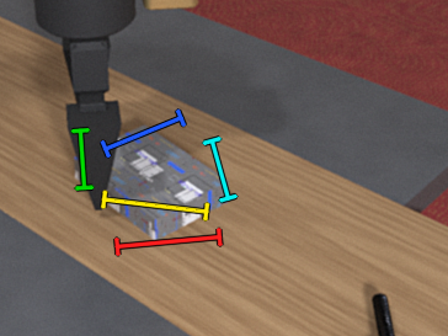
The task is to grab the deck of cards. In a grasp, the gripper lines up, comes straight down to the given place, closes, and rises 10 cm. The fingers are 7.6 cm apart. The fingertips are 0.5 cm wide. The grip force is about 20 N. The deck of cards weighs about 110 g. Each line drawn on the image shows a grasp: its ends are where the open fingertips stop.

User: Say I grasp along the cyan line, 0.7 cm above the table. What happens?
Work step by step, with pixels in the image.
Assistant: Open fingertips: (212, 140) and (228, 198)
Way in: clear.
The fingers overlap it by 1.2 cm from their tips.
They meet a corner or a slope.
That's too steep for friction to hold.
Answer: It slips out as the fingers close.
